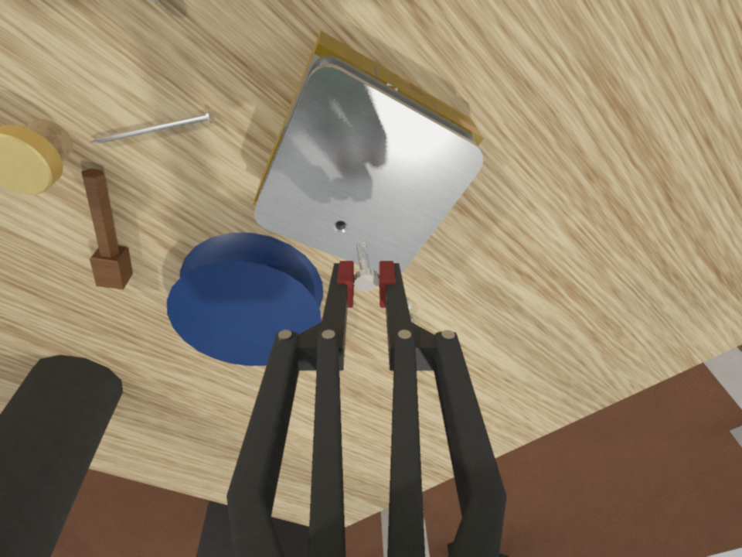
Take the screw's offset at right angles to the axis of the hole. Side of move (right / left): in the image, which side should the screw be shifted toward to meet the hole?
Left
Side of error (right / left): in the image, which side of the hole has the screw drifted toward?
Right
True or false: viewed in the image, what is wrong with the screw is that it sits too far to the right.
True
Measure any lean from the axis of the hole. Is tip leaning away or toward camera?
toward
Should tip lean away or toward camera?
away
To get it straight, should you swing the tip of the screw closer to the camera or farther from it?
farther
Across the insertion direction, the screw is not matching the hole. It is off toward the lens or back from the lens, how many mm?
Toward the lens, 12.7 mm.
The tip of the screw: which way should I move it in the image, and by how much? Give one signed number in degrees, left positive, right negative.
-4°
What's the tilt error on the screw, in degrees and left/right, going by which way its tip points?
4° left
